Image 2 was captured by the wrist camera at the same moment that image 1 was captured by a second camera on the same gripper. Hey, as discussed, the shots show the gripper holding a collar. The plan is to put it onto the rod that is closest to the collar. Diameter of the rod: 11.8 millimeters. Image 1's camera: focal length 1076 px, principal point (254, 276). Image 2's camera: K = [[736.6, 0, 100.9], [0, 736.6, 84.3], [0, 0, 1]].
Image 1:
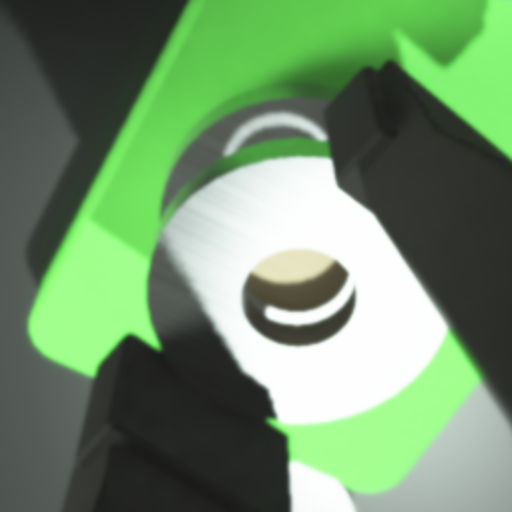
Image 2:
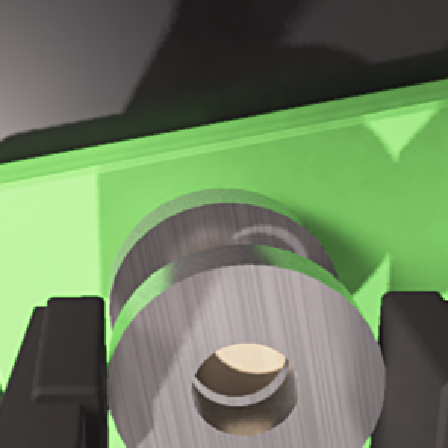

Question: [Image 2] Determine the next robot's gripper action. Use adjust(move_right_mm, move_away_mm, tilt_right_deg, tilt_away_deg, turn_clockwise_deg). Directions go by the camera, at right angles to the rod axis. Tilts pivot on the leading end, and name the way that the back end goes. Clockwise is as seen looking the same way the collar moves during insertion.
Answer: adjust(0.0, 0.0, 0, 0, 0)
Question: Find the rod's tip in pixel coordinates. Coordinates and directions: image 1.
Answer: (297, 267)
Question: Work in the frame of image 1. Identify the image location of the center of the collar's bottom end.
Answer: (297, 274)
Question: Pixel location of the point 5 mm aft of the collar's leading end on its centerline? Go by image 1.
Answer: (298, 298)
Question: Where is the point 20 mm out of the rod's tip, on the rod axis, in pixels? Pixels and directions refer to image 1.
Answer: (304, 372)
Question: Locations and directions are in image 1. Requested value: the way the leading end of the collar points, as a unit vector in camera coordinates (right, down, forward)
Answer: [0.00, -0.49, 0.87]
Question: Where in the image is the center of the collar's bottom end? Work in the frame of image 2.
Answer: (238, 362)
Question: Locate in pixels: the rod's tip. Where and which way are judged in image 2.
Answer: (236, 355)
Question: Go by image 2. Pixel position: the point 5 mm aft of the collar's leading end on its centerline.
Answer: (245, 389)
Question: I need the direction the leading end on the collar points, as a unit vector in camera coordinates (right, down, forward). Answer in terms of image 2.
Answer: [0.02, -0.25, 0.97]
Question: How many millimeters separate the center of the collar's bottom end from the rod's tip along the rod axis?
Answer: 1.4 mm
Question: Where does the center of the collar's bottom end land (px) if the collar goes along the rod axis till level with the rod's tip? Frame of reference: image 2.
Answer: (236, 355)
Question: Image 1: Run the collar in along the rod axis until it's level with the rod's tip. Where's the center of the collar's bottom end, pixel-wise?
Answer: (296, 267)
